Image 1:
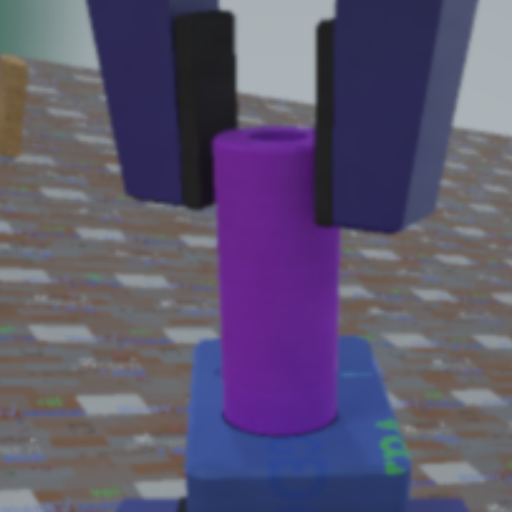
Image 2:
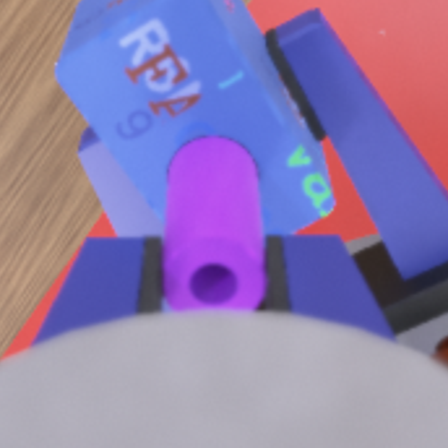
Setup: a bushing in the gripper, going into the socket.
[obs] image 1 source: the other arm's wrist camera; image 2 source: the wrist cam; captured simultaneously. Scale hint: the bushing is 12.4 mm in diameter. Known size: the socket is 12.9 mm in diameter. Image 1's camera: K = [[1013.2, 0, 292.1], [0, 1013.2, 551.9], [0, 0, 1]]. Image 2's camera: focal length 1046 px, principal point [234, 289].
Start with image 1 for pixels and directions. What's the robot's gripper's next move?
It's lined up and straight, so push it straight in.
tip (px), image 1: [280, 411]
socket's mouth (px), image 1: [280, 412]
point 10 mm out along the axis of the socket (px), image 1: [279, 324]
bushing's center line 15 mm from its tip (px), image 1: [279, 275]
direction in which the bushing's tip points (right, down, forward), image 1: [0.00, 0.85, 0.52]
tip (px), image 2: [212, 178]
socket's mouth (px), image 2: [212, 177]
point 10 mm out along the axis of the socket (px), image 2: [213, 210]
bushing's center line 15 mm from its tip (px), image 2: [213, 229]
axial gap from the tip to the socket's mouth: 0.0002 m
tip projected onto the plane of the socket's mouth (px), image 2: [212, 177]
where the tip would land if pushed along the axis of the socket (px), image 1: [280, 412]

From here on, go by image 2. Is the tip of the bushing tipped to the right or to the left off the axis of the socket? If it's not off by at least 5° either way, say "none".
none

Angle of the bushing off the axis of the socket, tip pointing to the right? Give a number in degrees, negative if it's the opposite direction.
0.0
